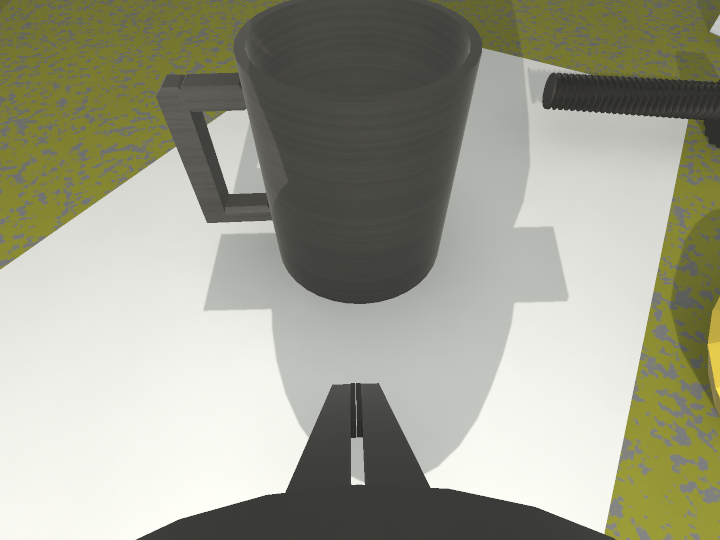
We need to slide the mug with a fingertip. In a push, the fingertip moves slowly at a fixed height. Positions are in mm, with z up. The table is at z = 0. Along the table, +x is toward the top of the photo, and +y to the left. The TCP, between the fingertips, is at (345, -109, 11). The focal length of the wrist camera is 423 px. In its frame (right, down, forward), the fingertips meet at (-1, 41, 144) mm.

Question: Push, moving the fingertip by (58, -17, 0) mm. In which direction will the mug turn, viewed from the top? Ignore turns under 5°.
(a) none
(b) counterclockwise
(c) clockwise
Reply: b
